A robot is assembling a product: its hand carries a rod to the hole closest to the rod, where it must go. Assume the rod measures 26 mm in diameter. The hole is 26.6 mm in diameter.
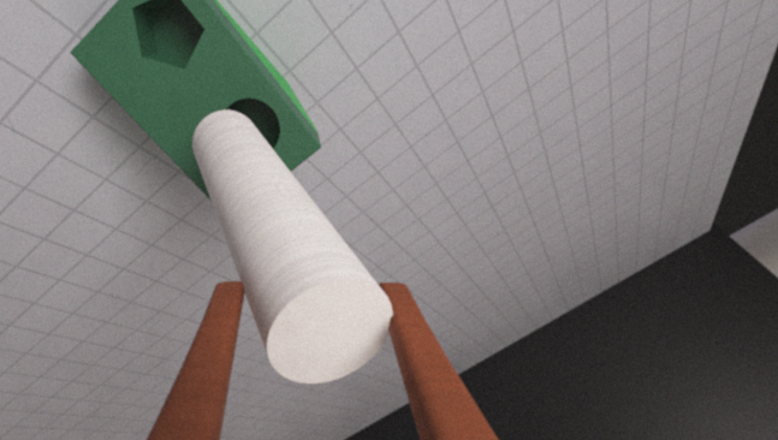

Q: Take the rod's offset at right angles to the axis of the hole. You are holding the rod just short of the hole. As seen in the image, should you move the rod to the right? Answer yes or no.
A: Yes
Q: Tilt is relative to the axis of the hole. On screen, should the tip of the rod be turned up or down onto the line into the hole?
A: down
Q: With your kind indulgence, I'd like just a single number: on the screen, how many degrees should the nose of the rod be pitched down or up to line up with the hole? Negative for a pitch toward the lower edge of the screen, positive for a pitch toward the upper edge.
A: -5°
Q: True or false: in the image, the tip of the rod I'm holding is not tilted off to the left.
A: False
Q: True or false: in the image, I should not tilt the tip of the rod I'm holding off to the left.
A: True
